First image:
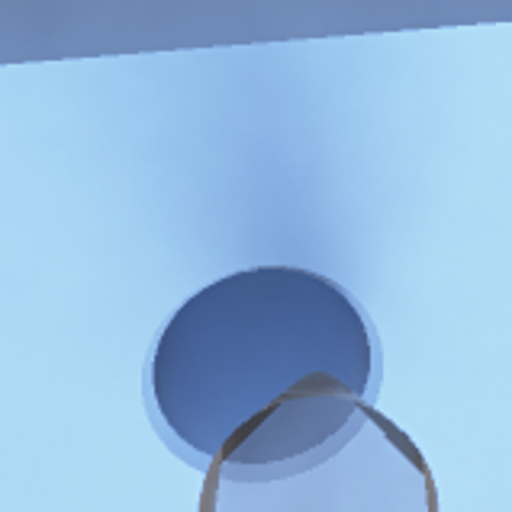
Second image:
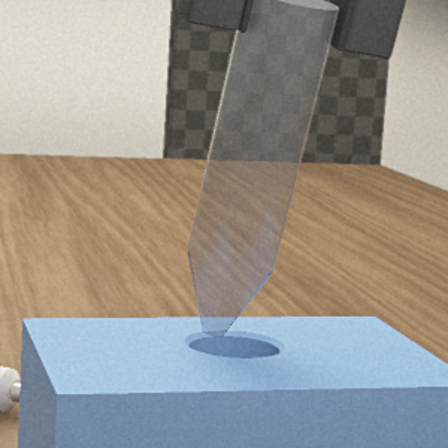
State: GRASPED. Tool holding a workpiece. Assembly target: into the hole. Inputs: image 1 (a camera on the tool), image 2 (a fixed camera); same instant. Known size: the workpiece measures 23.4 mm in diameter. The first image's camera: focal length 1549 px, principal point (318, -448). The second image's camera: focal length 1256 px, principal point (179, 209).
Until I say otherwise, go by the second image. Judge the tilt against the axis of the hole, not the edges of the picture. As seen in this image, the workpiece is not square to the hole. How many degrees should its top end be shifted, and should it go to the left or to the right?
9 degrees, to the left
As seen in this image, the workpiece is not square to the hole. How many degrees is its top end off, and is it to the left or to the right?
9 degrees, to the right
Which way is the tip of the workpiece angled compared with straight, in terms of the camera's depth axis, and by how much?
Away from the camera, 8°
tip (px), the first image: (318, 397)
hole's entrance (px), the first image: (263, 375)
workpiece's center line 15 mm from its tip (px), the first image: (318, 479)
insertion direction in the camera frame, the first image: [-0.12, -0.17, 0.98]
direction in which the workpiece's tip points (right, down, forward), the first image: [0.00, 0.00, 1.00]
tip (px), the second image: (213, 332)
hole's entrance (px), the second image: (234, 343)
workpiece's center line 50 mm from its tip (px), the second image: (255, 154)
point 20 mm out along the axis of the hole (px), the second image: (239, 270)
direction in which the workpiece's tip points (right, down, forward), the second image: [-0.21, 0.93, 0.30]
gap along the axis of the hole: 2.9 mm
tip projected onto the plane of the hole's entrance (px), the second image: (212, 342)
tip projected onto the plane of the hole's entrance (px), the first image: (315, 379)
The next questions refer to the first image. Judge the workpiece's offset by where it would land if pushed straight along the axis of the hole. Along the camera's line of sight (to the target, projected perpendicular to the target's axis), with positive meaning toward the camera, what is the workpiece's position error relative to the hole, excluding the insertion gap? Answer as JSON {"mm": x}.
{"mm": -1.8}
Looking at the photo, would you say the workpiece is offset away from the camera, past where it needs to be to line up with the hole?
Yes
